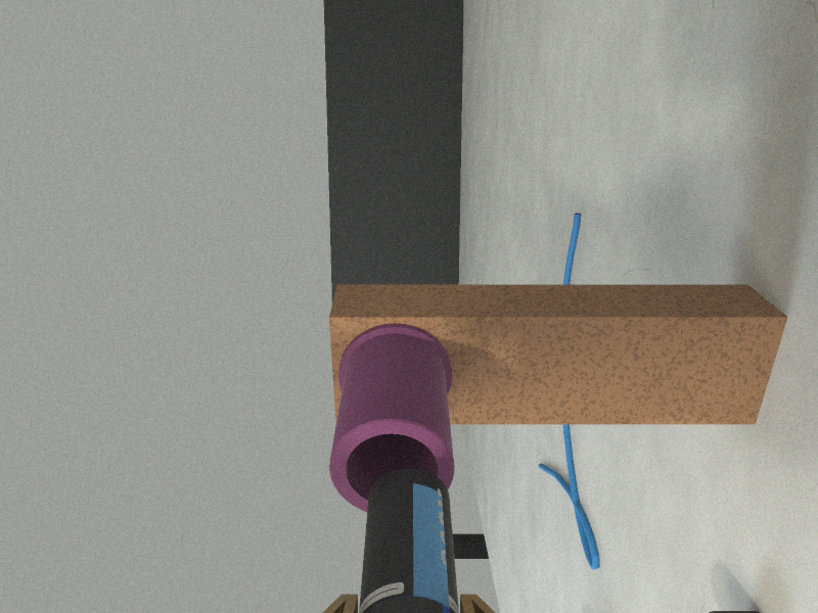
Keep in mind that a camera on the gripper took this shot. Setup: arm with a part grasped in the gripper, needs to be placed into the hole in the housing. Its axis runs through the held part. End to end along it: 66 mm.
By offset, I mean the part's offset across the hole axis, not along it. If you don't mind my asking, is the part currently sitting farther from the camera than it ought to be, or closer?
farther

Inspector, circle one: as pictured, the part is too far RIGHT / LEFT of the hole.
Right

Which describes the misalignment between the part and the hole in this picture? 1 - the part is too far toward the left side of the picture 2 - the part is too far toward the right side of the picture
2

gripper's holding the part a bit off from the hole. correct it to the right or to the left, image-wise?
to the left
